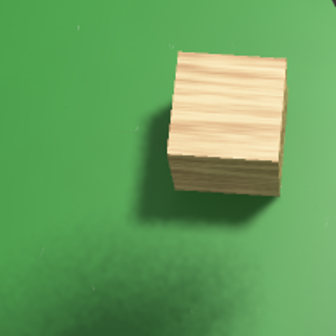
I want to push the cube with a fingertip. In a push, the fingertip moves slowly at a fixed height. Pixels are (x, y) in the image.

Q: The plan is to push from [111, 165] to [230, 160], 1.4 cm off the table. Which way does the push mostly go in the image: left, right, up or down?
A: right

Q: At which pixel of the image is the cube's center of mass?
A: [229, 125]

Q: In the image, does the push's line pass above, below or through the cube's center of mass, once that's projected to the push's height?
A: Below it

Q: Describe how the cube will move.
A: It slides, and turns counterclockwise by about 35° (seen from above).
